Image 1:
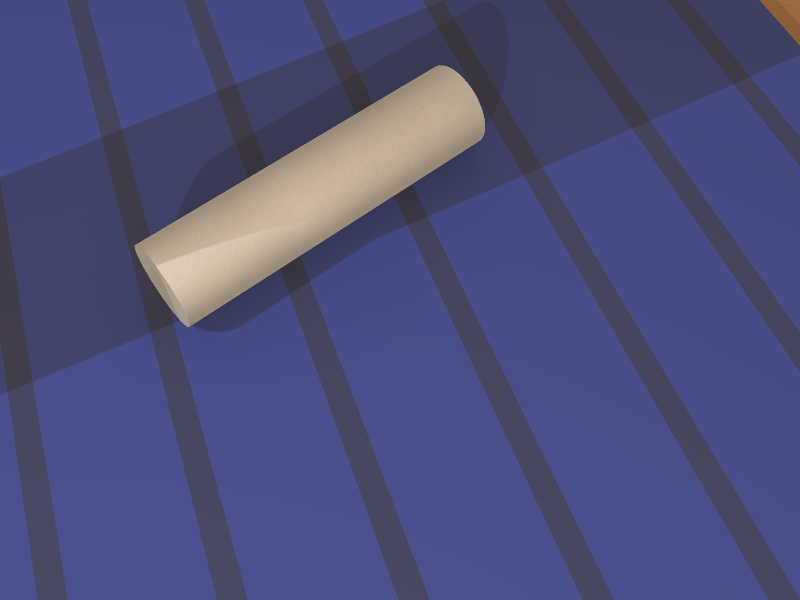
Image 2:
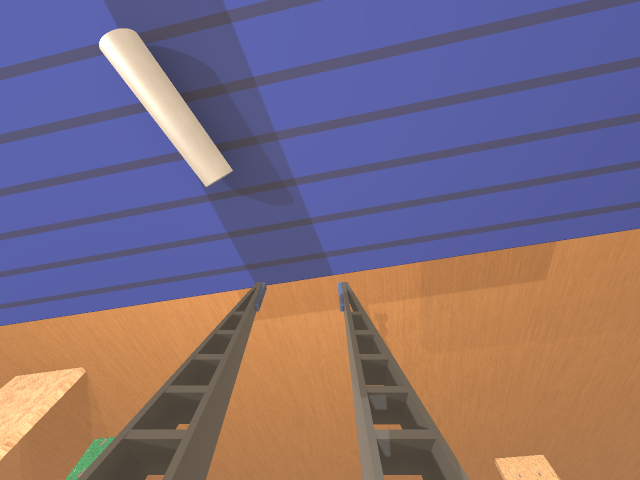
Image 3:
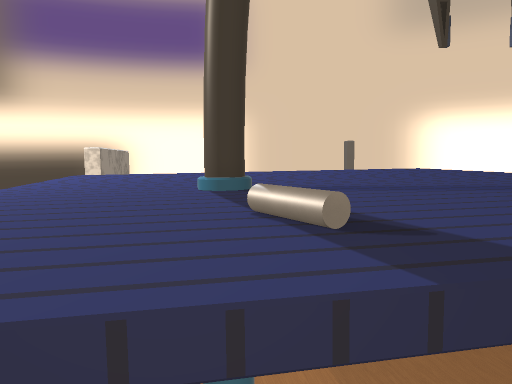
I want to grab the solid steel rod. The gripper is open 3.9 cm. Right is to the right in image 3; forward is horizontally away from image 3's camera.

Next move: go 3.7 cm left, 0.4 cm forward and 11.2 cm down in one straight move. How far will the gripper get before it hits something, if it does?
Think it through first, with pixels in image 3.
Path of the gripper's tip: [479, 46] to [412, 226]
Height above the table: 11.9 cm to 0.7 cm
Nothing is in the way.
Answer: All the way
